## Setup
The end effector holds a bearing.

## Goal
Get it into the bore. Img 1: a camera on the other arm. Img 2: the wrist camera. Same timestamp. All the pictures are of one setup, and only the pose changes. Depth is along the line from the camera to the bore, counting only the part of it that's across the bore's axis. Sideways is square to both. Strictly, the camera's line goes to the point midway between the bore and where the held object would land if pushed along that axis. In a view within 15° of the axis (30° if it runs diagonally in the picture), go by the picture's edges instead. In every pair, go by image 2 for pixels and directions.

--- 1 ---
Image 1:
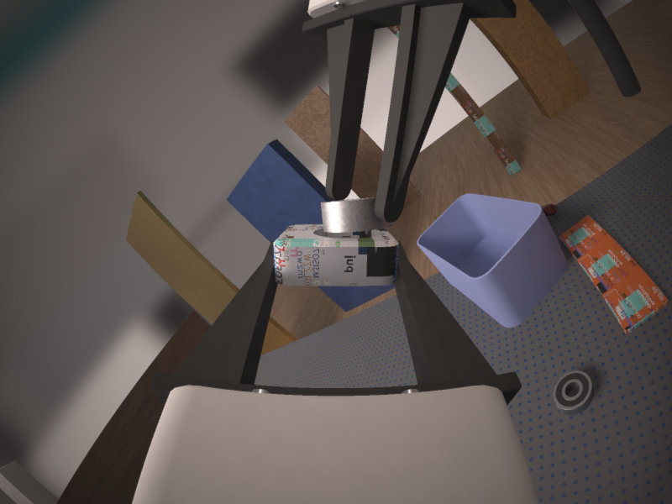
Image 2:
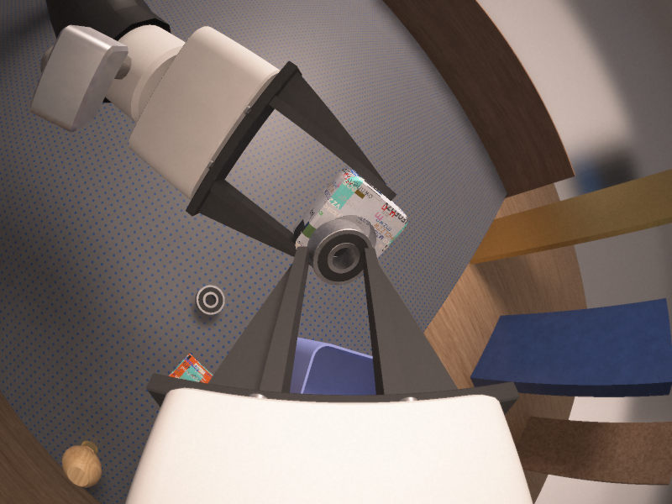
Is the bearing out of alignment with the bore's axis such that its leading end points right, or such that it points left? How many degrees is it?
Left, 7°

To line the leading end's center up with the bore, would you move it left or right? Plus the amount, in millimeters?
Right, 6.5 mm
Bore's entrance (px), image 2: [348, 243]
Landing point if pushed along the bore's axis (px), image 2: [335, 244]

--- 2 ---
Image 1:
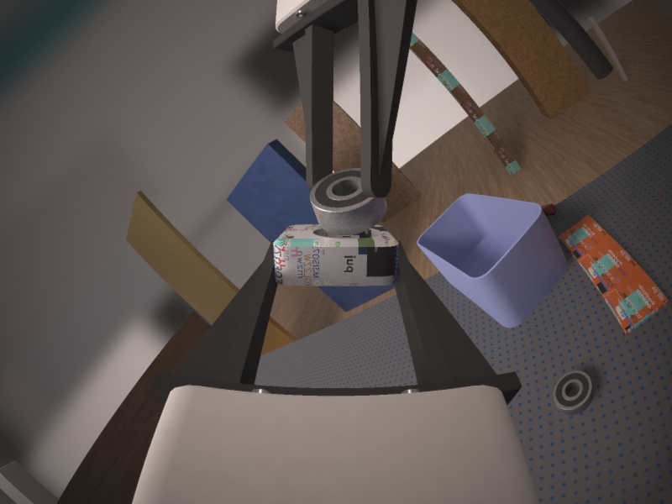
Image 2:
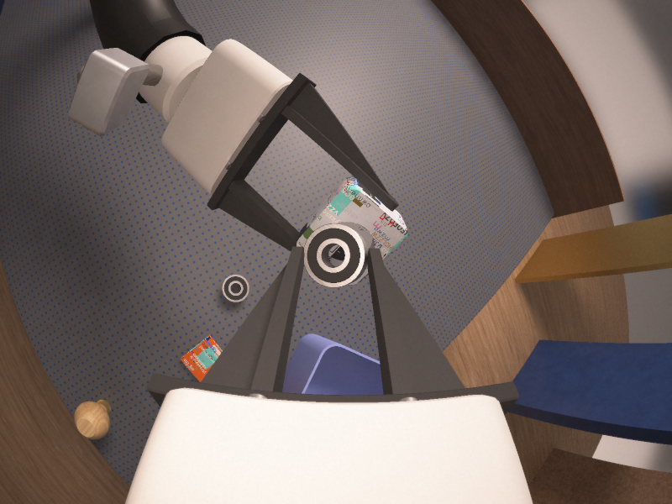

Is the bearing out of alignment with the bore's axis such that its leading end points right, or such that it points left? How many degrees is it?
Right, 13°

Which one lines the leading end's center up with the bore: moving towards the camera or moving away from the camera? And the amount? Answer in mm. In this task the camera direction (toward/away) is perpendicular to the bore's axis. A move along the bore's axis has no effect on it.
Away, 1.3 mm

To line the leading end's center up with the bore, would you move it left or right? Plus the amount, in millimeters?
Right, 3.8 mm
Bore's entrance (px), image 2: [346, 248]
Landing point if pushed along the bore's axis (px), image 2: [339, 246]

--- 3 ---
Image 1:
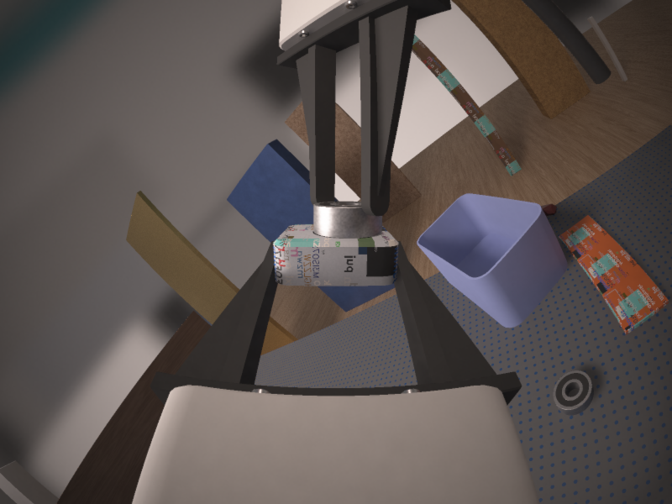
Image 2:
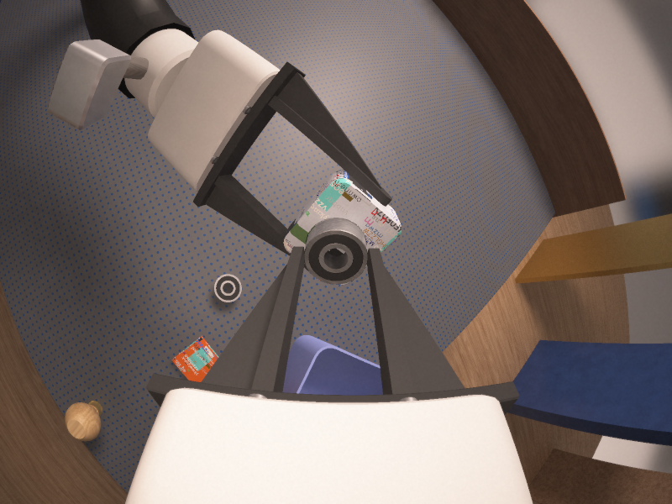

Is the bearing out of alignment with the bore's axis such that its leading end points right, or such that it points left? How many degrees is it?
0°

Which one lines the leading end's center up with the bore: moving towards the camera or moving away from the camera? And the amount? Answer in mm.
0.0 mm

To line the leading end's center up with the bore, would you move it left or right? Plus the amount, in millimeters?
0.0 mm
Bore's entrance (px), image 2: [336, 246]
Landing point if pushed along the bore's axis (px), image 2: [336, 246]
